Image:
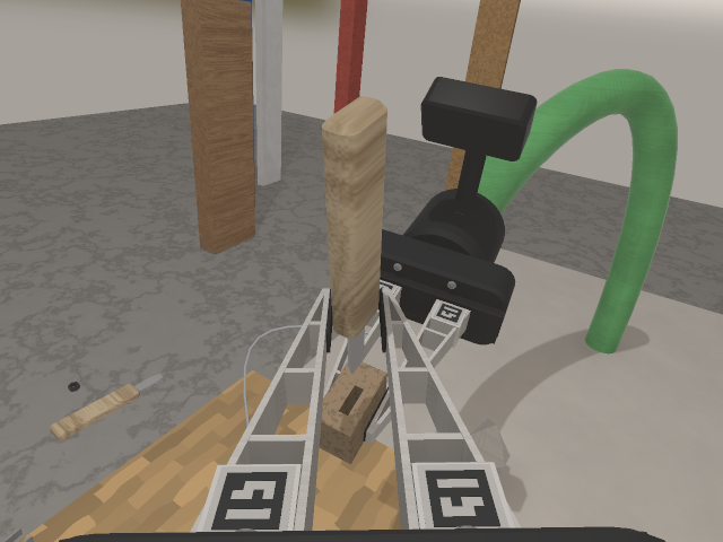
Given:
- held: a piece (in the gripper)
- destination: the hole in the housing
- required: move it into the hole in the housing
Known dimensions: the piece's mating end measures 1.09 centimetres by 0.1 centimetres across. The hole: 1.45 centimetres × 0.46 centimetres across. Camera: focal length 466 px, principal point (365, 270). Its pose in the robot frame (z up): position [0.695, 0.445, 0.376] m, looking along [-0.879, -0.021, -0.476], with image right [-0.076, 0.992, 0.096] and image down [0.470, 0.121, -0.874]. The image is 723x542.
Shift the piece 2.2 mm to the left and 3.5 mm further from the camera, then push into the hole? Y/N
No. That move goes the wrong way. Turn the piece 3° anticlockwise, as seen from its tail end. Shift the piece 2.2 mm to the left and 3.5 mm nearer to the camera. Then push it straight in.
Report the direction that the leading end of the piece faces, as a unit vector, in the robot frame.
[-0.26, 0.06, -0.96]
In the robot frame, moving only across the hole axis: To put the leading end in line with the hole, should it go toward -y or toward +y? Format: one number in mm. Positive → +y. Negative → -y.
-1.7
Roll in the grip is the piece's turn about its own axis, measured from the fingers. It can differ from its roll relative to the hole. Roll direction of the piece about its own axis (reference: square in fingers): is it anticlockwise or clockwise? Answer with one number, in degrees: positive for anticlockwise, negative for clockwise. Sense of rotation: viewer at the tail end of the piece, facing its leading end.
-31
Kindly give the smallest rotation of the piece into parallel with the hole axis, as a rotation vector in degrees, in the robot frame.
[0, 0, 0]
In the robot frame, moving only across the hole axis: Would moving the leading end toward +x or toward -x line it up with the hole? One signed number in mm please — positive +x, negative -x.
3.6
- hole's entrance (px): (351, 400)
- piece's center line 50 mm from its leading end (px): (356, 282)
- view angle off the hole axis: 31°
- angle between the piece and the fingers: 74°
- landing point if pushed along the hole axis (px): (356, 392)
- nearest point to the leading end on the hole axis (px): (351, 375)
